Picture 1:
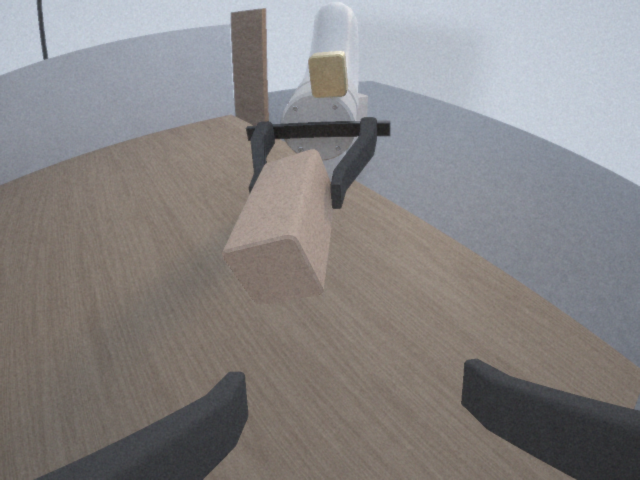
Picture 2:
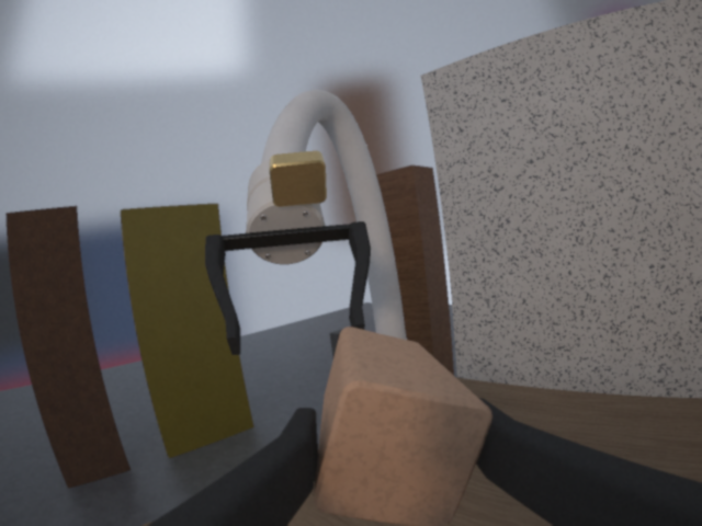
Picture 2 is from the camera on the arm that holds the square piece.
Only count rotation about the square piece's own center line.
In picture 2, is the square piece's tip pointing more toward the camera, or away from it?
Away
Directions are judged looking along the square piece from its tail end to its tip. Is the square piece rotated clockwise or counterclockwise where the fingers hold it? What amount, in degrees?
Clockwise, 15.7°
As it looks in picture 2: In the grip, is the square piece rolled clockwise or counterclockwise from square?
Clockwise
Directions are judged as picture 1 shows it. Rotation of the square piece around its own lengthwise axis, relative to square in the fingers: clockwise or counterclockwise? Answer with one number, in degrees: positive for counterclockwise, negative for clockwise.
15.7
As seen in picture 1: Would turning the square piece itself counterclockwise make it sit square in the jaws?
No
